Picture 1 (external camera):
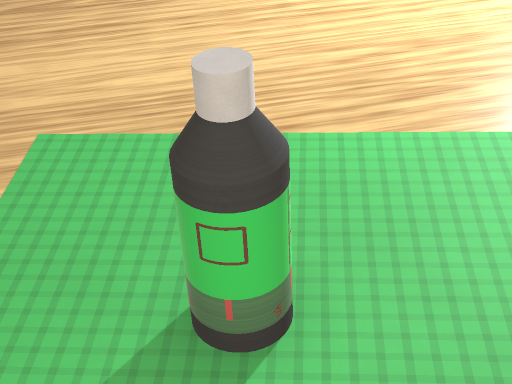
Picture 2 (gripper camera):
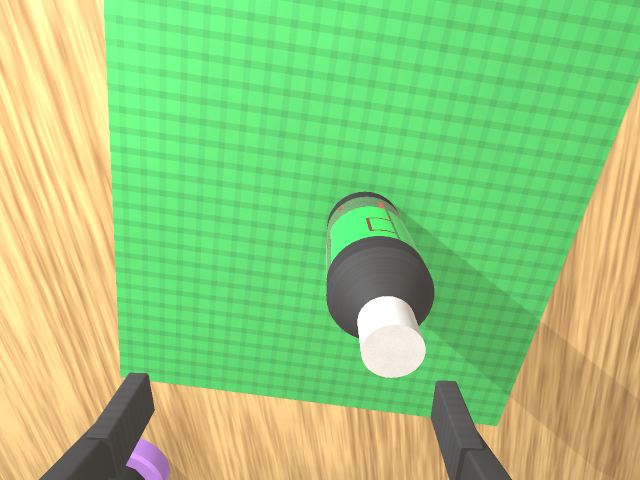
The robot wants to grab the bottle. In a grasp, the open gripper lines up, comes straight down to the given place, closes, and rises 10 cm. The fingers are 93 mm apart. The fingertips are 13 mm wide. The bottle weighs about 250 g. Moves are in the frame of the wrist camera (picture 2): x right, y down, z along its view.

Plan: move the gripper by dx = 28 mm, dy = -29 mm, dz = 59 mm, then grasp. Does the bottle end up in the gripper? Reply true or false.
false

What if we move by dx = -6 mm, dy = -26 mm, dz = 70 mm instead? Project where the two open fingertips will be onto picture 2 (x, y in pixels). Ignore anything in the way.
(197, 288) and (380, 292)

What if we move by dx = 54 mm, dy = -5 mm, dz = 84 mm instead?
(316, 324) and (488, 328)

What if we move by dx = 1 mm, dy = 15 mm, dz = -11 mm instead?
(140, 454) and (445, 463)

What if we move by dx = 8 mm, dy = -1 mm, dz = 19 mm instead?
(195, 371) and (440, 377)
